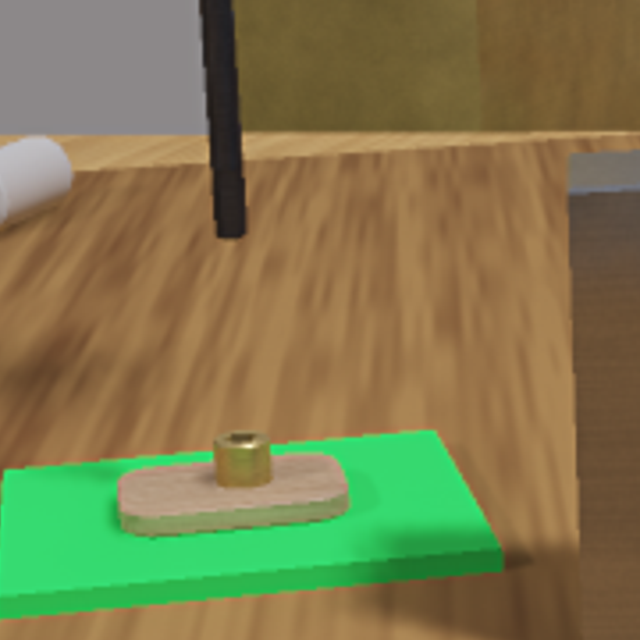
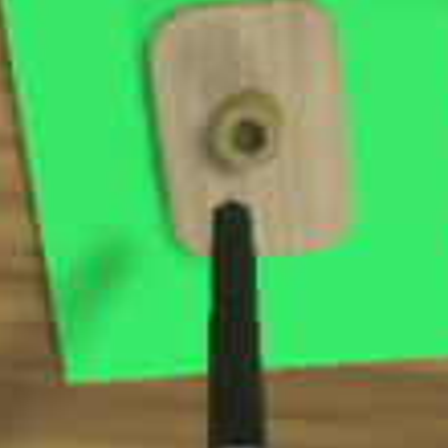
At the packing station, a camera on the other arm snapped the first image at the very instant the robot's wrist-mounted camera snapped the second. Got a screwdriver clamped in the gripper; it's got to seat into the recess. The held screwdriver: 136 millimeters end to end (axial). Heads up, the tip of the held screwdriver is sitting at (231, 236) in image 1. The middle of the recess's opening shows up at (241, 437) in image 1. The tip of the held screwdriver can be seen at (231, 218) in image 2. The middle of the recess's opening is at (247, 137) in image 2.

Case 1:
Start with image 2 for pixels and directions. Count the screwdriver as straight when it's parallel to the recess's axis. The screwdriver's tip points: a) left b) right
a

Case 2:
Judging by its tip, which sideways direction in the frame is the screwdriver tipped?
Left

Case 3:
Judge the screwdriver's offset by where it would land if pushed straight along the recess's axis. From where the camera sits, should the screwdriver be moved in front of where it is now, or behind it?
behind

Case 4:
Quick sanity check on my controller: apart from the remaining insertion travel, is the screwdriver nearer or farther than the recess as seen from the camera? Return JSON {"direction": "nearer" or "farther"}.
{"direction": "nearer"}

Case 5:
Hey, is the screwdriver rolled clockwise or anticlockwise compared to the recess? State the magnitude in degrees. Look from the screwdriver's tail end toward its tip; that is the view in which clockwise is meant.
Clockwise, 7°
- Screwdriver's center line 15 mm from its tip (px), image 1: (224, 131)
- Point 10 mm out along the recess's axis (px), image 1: (235, 370)
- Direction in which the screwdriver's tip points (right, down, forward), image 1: [0.07, 0.93, 0.37]
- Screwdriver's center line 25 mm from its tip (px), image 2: (233, 313)
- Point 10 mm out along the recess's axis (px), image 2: (242, 164)
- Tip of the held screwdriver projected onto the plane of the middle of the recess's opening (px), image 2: (247, 130)
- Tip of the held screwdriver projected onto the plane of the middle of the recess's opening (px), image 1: (247, 437)

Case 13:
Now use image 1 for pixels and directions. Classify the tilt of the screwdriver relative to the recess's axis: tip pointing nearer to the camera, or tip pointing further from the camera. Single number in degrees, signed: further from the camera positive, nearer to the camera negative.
4

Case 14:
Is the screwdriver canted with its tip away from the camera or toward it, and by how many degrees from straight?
Tip away from the camera, 4°
